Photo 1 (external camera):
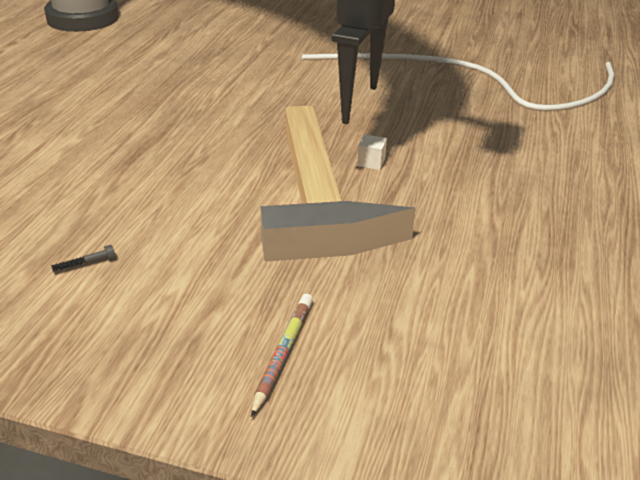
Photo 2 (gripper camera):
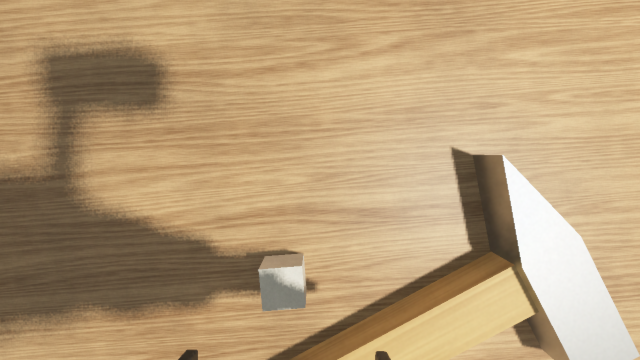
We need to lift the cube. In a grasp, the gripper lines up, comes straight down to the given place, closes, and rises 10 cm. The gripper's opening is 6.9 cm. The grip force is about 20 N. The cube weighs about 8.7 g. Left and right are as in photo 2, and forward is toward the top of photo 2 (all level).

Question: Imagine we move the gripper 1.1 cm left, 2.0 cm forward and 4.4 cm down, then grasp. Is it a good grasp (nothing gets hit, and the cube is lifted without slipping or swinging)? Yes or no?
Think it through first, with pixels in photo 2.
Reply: Open fingertips: (205, 268) and (340, 269)
Their height above the table: 1.3 cm
Way in: clear.
The fingers overlap it by 0.8 cm from their tips.
Width at the pads: 2.1 cm
Once gripped, the pads press on it head-on.
Weight: about 8.7 g
Center of mass: (284, 280), 0.8 cm horizontally from the middle of where it's gripped
The pads can hold that.
Answer: Yes
